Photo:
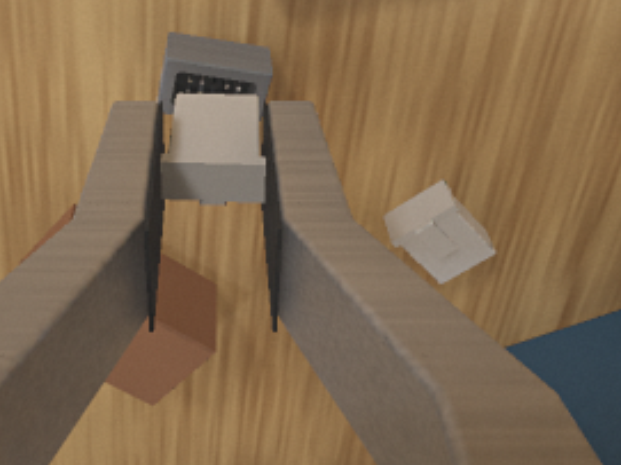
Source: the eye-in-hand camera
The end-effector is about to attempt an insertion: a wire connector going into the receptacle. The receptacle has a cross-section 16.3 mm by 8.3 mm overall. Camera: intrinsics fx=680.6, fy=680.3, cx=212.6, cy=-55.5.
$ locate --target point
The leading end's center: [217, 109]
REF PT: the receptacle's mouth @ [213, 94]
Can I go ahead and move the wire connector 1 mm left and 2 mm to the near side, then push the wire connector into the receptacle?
Not yet. That move goes the wrong way. Tilt the wire connector's rear end 3° right, pivoting on its leading end. Roll it 10° clockwise, as seen from its rear end. Move the wire connector 1 mm left and 2 mm to the far side. Then push it straight in.
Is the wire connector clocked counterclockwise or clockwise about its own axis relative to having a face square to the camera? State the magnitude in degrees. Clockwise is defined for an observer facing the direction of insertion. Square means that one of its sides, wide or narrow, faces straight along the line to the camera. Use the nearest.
counterclockwise, 3°
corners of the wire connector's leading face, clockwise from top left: [176, 92], [258, 94], [257, 126], [177, 124]
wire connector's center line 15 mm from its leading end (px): [214, 164]
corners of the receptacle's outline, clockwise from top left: [176, 71], [257, 83], [249, 117], [170, 105]
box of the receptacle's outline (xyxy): [170, 71, 257, 117]
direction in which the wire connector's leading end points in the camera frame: [0.04, -0.40, 0.92]
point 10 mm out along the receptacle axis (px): [213, 126]
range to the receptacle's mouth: 13.9 cm
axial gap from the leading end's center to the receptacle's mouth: 7 mm
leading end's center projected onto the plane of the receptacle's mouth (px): [217, 87]
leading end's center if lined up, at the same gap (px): [213, 116]
